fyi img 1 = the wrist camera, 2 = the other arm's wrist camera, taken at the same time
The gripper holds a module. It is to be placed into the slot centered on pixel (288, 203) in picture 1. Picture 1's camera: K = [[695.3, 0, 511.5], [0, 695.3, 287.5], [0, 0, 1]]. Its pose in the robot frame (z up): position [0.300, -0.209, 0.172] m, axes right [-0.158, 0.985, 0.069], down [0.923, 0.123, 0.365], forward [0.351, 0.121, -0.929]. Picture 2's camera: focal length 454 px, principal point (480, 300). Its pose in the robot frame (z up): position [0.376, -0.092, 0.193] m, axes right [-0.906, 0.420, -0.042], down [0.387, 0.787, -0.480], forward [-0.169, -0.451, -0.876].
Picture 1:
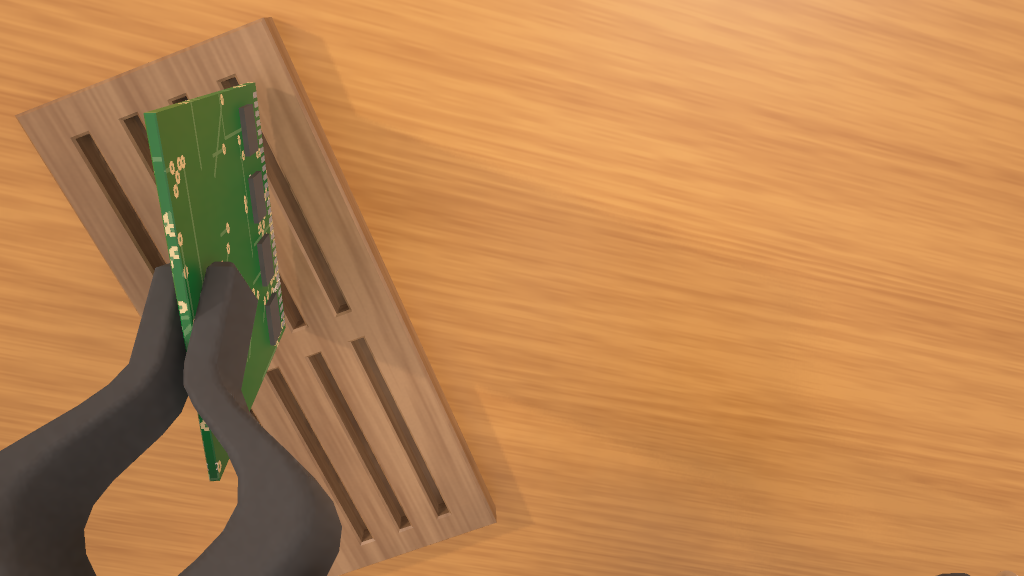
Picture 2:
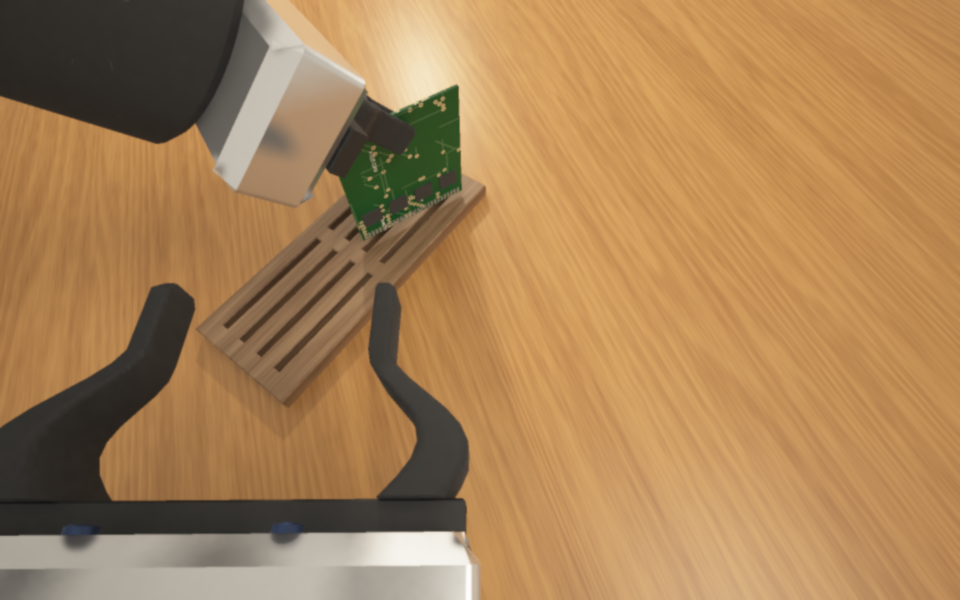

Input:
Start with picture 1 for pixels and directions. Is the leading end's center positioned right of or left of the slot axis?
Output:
Left

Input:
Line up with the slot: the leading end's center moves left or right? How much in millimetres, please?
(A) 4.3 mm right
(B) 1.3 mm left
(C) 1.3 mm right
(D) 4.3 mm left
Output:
A

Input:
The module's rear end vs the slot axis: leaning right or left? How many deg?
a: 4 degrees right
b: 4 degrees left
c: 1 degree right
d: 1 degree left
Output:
a

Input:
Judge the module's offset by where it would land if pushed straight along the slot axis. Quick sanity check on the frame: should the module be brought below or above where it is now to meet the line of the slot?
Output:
Above

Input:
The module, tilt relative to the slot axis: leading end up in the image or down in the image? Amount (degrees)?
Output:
Down, 1 degree

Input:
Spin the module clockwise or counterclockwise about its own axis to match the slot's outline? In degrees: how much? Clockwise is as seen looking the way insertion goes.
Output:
Counterclockwise, 20 degrees

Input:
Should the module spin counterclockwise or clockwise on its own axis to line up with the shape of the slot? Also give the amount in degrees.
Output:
Counterclockwise, 20 degrees
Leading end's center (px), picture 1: (268, 212)
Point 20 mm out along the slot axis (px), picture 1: (267, 227)
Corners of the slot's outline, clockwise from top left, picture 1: (219, 82), (234, 76), (349, 310), (336, 314)
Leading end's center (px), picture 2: (413, 213)
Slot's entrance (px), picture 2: (420, 221)
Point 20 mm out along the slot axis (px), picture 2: (414, 195)
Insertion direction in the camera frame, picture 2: [0.04, 0.48, 0.88]
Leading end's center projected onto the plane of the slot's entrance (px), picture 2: (414, 217)
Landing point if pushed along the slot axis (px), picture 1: (271, 209)
